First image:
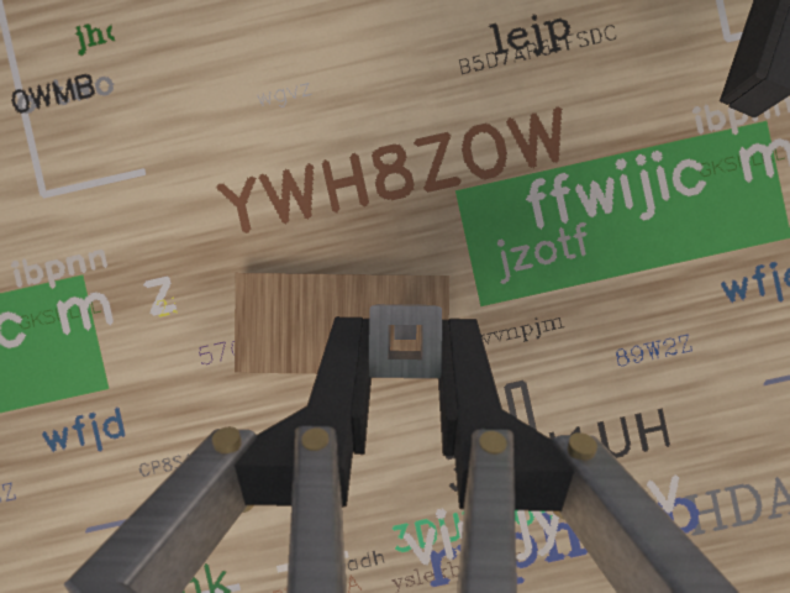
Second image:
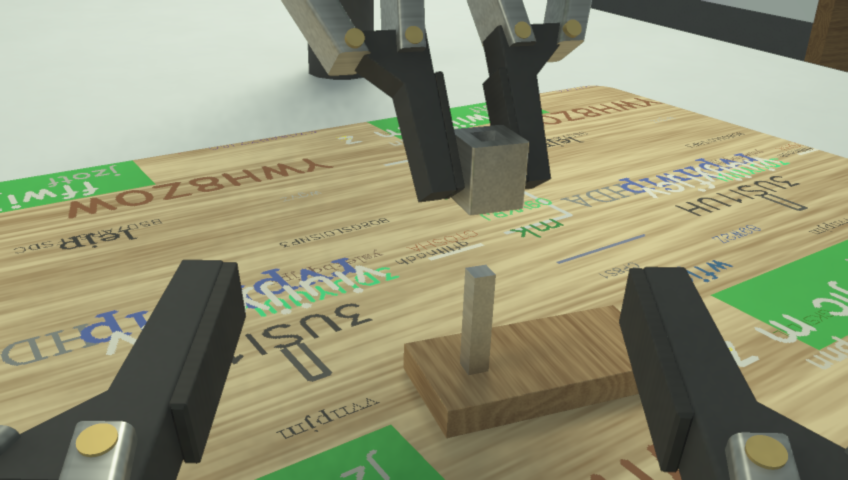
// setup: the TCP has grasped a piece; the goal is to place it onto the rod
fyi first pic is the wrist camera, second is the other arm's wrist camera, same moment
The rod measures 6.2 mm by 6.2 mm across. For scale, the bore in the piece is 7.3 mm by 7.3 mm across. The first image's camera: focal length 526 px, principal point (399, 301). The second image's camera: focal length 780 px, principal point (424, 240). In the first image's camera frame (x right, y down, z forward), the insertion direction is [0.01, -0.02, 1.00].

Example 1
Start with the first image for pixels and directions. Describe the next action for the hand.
It's lined up and straight, so slide it straight on.
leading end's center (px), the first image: (405, 335)
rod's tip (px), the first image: (405, 328)
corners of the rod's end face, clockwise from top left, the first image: (394, 317), (416, 317), (416, 339), (394, 339)
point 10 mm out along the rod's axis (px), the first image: (405, 331)
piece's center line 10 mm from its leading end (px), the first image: (405, 339)
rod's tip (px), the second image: (480, 271)
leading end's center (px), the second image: (484, 201)
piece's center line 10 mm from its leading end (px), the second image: (486, 164)
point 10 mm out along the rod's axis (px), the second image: (482, 237)
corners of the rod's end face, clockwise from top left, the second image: (465, 267), (486, 264), (495, 274), (474, 278)
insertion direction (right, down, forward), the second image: [-0.03, 0.90, 0.43]
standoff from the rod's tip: 20.1 mm
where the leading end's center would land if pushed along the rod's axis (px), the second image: (479, 270)
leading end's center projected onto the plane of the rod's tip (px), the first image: (405, 329)
